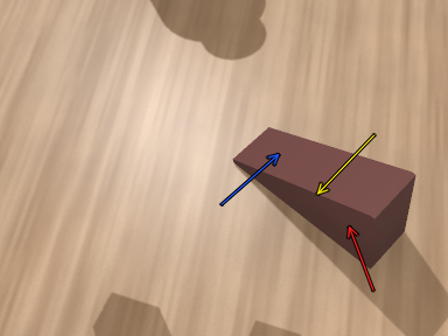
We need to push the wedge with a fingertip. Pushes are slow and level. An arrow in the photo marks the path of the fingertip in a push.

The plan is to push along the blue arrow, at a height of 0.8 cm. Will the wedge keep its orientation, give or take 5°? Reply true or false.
false
